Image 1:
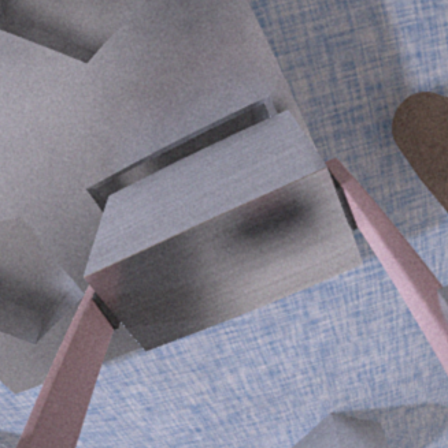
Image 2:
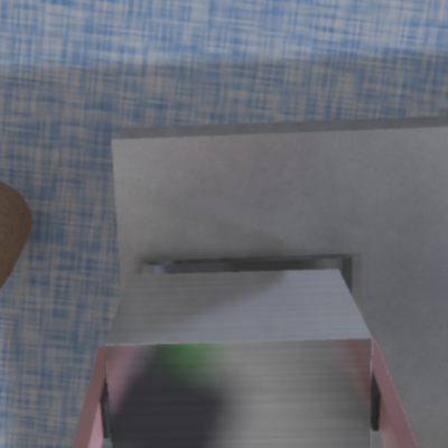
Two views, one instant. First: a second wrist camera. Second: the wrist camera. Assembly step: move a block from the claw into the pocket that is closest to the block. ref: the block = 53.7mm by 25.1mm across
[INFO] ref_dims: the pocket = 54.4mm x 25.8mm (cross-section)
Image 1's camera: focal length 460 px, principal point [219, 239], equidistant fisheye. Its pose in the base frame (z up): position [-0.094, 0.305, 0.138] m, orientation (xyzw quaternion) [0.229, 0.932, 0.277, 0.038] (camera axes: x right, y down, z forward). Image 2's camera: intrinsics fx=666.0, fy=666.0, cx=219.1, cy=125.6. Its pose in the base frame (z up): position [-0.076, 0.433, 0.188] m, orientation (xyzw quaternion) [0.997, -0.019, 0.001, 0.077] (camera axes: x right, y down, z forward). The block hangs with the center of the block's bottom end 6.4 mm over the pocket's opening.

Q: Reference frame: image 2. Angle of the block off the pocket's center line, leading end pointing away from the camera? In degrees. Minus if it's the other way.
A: 0.0

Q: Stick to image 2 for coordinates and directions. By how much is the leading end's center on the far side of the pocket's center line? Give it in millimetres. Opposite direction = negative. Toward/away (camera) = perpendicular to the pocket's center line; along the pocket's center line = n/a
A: -1.2

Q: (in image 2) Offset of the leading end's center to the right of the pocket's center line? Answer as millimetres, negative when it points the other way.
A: -4.9

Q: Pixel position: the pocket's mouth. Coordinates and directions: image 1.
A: [198, 185]

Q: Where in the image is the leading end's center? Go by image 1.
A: [216, 190]

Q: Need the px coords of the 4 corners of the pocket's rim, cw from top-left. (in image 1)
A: [95, 191], [265, 105], [301, 181], [141, 255]

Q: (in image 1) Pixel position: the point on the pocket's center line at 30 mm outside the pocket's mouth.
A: [200, 241]

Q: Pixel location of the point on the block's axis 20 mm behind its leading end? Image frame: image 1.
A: [220, 227]

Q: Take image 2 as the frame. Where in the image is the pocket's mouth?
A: [252, 310]

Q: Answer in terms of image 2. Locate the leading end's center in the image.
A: [235, 317]

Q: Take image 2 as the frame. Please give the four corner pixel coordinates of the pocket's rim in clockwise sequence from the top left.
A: [149, 268], [353, 260], [354, 351], [154, 358]

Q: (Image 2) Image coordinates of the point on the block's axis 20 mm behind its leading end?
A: [237, 356]

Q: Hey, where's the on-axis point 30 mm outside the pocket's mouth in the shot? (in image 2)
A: [260, 367]

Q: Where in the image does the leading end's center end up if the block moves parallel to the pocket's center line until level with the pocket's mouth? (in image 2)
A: [234, 307]

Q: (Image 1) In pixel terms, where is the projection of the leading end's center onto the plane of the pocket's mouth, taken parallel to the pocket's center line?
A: [214, 180]

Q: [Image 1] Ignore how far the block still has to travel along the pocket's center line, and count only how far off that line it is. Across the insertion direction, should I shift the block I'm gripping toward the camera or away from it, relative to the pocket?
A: I should shift it away from the camera.

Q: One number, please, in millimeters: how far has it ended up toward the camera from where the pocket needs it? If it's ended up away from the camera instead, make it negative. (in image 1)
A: +1.1 mm

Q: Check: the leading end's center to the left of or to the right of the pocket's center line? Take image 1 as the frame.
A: right

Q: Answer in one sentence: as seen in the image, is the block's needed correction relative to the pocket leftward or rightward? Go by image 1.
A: Its needed correction is leftward.
